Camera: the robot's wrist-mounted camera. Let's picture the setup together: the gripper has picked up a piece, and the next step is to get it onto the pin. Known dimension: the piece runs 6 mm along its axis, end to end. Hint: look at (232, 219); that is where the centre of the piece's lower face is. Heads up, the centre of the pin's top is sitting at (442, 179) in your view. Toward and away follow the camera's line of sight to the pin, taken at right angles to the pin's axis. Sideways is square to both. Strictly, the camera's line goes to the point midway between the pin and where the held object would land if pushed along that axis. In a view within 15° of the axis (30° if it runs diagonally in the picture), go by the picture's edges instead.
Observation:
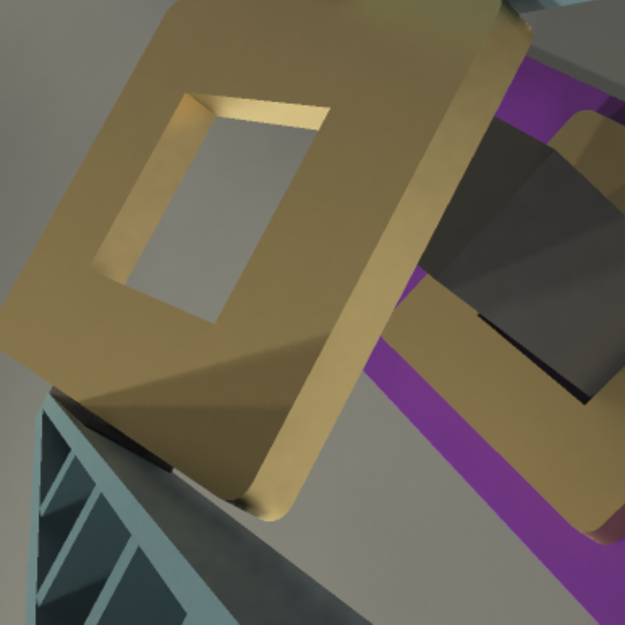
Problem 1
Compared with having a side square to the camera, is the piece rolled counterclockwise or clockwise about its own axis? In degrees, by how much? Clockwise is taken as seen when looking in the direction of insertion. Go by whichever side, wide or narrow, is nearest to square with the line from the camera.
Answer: Counterclockwise, 12.6°
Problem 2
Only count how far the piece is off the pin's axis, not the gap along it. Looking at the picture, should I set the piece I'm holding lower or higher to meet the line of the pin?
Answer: higher
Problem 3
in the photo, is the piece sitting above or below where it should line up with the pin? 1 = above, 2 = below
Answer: 2
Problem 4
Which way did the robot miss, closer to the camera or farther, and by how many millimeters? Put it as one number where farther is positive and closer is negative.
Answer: -16.0 mm
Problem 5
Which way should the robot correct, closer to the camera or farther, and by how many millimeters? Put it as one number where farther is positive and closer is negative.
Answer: +16.0 mm
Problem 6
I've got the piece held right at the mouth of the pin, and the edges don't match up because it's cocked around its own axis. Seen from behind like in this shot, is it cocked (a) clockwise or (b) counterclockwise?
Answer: b
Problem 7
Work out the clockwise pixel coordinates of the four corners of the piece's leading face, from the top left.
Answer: (202, 21), (544, 22), (280, 532), (16, 356)
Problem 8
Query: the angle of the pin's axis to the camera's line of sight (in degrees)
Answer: 45.2°
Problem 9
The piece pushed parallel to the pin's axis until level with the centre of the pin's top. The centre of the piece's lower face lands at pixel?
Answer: (414, 346)
